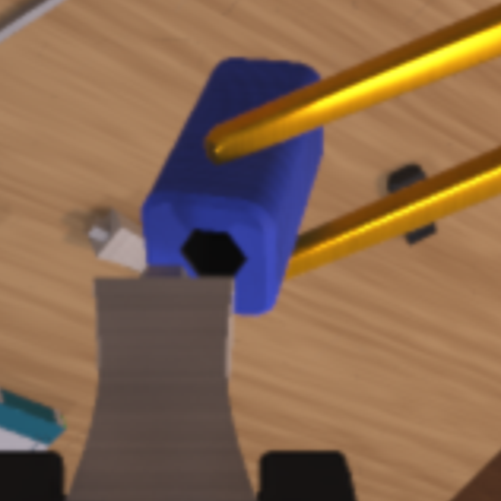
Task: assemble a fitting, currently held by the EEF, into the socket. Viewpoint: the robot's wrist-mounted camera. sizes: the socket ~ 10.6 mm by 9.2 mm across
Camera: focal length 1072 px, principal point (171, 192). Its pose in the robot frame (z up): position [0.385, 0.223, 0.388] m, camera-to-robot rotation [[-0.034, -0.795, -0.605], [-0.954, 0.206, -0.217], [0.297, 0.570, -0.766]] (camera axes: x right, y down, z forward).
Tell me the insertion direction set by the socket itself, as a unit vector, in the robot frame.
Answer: [-0.02, -0.55, -0.83]

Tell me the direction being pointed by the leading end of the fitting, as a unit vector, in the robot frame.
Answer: [-0.20, -0.28, -0.94]

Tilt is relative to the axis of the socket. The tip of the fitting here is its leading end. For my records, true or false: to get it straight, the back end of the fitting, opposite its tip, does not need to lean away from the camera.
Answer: False

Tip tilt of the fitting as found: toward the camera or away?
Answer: As found, the tip is tilted 16° away from the camera.

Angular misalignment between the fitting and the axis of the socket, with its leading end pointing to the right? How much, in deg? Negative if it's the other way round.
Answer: -12
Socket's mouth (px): (213, 255)
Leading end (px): (164, 289)
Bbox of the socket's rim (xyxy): [182, 230, 243, 278]
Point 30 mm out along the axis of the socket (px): (157, 392)
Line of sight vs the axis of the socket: 42°
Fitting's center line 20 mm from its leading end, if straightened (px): (122, 383)
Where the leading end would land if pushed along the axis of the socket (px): (183, 246)
